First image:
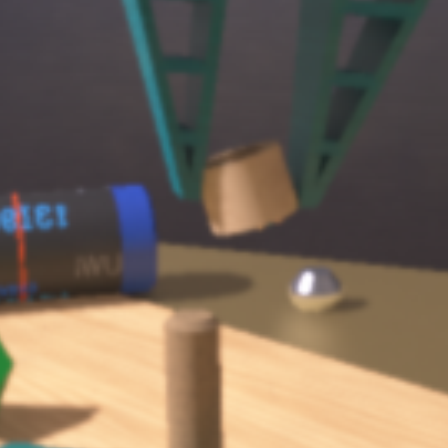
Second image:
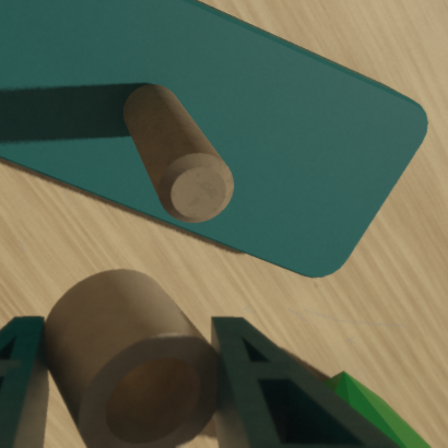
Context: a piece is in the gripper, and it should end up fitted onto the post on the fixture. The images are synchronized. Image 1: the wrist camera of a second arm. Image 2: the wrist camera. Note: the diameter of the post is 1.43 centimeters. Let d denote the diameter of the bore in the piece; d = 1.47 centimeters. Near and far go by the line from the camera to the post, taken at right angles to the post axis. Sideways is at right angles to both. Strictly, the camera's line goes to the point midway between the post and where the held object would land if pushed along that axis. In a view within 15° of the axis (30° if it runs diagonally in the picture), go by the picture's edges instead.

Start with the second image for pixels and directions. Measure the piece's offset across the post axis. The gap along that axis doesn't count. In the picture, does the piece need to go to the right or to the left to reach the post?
It needs to go to the right.

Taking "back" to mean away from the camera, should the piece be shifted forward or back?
forward

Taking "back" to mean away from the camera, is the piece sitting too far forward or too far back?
too far back

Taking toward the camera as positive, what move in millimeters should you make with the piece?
7 mm

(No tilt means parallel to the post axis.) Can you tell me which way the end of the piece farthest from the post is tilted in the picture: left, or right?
Right

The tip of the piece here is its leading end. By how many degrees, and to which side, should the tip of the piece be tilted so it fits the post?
14° to the right

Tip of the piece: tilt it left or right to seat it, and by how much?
Right by 14°

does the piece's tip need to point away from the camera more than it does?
yes

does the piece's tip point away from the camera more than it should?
no

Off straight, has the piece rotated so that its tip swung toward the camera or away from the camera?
Toward the camera
